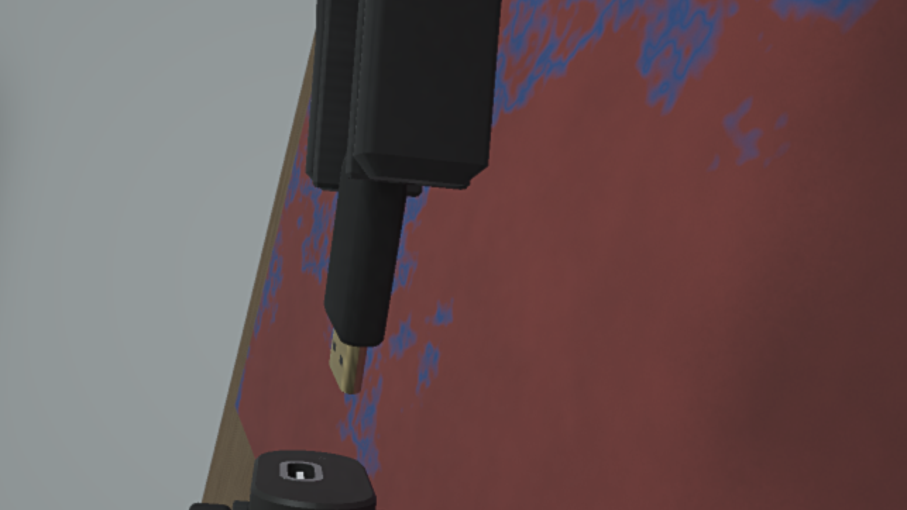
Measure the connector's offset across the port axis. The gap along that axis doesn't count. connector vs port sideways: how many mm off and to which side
4 mm, right
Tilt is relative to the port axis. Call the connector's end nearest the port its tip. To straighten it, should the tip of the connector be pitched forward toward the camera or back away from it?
The tip should be pitched forward toward the camera.
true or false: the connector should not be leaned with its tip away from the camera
true
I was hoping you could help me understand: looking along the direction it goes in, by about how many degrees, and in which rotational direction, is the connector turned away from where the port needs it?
12° counterclockwise
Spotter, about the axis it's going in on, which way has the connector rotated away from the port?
Counterclockwise
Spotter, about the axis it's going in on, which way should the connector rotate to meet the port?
Clockwise
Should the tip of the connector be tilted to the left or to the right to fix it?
The tip should be tilted to the right.
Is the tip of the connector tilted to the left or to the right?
The tip is tilted to the left.
